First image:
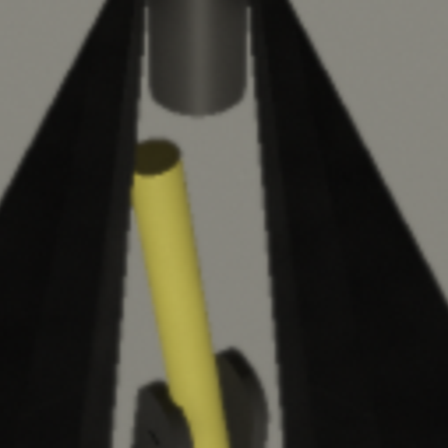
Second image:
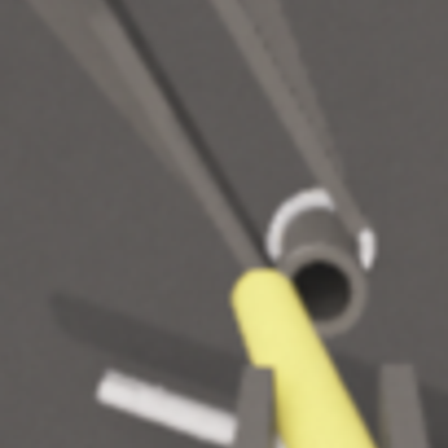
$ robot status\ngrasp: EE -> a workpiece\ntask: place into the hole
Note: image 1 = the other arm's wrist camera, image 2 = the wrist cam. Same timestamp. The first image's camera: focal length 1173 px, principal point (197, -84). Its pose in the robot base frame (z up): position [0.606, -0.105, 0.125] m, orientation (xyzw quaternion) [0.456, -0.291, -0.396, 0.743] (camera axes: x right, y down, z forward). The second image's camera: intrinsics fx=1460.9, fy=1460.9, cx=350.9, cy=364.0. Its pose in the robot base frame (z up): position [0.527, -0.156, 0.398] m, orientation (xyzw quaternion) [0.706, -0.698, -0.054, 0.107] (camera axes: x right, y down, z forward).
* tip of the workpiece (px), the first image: (152, 156)
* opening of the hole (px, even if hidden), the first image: (197, 90)
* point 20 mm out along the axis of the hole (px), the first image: (197, 213)
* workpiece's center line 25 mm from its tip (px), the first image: (177, 293)
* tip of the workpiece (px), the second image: (264, 299)
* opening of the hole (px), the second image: (319, 291)
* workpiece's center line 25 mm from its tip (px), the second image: (286, 351)
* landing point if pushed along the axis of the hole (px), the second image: (266, 286)
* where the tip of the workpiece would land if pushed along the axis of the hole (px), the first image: (151, 108)

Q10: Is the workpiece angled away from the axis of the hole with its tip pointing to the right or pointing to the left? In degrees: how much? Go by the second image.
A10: 8 deg left

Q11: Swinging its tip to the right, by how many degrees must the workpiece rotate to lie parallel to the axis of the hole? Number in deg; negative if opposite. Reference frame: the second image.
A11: 8

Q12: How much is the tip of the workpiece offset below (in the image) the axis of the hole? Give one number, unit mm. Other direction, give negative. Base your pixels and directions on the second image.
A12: -0.7

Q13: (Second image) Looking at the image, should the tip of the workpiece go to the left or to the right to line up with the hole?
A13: right

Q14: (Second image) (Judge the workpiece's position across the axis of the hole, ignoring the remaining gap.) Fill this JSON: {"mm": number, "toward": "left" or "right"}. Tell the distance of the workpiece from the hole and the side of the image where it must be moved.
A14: {"mm": 7.0, "toward": "right"}

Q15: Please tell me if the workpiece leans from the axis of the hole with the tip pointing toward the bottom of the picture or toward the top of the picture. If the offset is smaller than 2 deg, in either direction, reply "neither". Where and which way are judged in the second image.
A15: neither
